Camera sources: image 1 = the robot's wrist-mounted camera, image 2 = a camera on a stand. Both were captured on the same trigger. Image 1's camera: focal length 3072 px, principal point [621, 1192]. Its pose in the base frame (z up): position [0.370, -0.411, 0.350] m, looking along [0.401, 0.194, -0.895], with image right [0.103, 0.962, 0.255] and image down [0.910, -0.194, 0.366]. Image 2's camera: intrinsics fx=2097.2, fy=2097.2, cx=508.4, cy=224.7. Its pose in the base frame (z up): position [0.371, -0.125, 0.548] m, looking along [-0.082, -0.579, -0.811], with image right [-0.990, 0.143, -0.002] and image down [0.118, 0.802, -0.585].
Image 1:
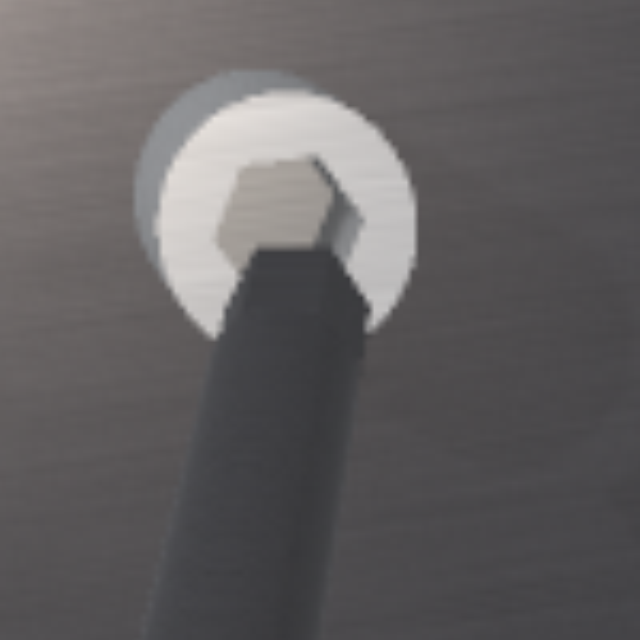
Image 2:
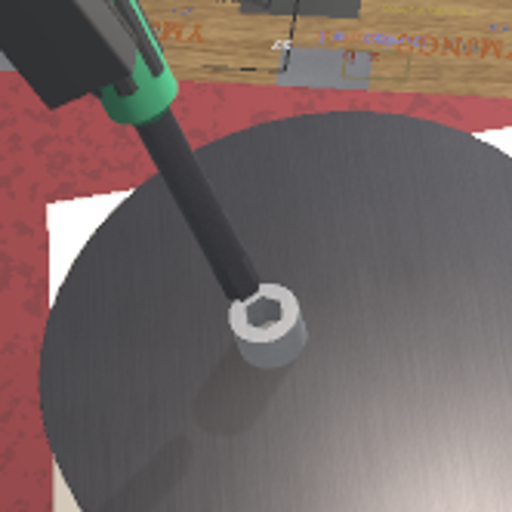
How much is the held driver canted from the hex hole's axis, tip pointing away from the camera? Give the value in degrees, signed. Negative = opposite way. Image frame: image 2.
-18
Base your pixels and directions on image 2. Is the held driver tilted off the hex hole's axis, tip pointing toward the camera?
yes
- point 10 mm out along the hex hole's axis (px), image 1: [319, 259]
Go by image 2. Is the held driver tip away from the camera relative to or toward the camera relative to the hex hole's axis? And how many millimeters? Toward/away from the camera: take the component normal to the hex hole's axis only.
1.6 mm away
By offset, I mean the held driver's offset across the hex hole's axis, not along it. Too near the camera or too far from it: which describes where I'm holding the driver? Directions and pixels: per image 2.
Too far from it.
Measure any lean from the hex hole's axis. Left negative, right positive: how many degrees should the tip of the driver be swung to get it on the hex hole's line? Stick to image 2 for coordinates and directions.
-8°
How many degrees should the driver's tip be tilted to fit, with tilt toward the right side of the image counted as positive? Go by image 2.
-8°
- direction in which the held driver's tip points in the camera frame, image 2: [0.30, 0.73, 0.61]
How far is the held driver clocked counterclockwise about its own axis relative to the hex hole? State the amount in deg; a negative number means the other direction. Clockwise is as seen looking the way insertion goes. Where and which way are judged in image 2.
-3
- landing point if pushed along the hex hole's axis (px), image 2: [251, 310]
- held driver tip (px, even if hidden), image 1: [298, 303]
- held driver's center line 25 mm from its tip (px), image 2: [199, 206]
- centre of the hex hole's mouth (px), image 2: [263, 312]
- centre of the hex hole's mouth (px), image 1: [288, 230]
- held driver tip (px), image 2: [244, 290]
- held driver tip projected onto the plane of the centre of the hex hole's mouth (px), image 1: [275, 278]
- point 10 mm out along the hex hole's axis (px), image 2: [255, 287]
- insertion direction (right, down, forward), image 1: [-0.26, -0.44, 0.86]
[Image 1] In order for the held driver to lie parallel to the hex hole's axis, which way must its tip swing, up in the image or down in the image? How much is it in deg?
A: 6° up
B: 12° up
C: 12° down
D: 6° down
C
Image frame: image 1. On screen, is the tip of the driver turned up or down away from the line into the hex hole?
up
